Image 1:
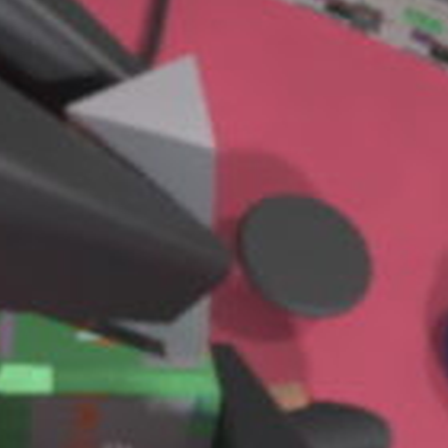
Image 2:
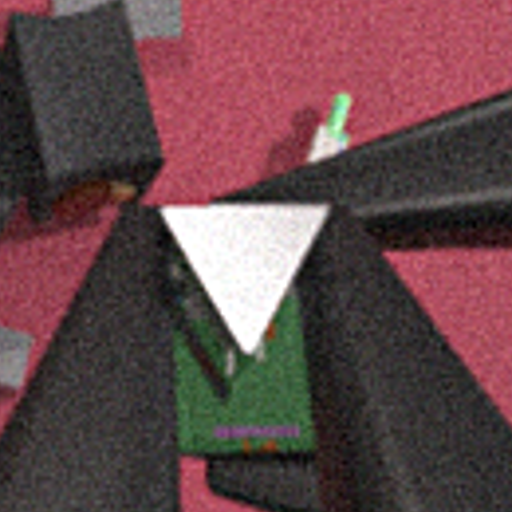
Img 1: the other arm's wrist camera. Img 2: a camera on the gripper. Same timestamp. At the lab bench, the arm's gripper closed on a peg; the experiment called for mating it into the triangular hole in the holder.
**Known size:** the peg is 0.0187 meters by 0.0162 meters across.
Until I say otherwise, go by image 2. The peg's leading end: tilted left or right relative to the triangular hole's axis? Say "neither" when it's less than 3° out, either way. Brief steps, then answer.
Leading end at [223, 273]
30 mm back along its center line: [241, 260]
If it were straight, that would be at [172, 229]
The difference has a component of 66.4 px right
At about 8.39 px/mm, that's 66.4 / 8.39 = 7.9 mm
Its back end leans asin(7.9 / 30) = 15° that way, so its leading end points left
Final answer: left

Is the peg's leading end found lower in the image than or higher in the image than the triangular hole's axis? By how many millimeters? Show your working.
Leading end at [223, 273], triangular hole at [221, 319]
Gap along the axis ≈ 1.9 mm
Pushed straight in, it lands at [226, 275]
Its miss has a component of 43.3 px up in the image
Scale that way ≈ 6.97 px/mm
Offset = 43.3 / 6.97 = 6.2 mm
Final answer: higher, 6.2 mm

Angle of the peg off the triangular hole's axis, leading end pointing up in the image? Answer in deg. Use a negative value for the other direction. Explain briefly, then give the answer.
Leading end at [223, 273]
30 mm back along its center line: [241, 260]
If it were straight, that would be at [172, 229]
The difference has a component of 32.0 px down in the image
At about 8.4 px/mm, that's 32.0 / 8.4 = 3.8 mm
Its back end leans asin(3.8 / 30) = 7° that way, so its leading end points up in the image
Final answer: 7
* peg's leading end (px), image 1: [161, 307]
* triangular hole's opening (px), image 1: [116, 314]
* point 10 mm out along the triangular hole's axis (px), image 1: [121, 255]
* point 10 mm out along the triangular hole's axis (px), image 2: [206, 309]
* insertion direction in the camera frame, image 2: [0.26, 0.17, 0.95]
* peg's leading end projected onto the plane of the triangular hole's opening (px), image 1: [159, 318]
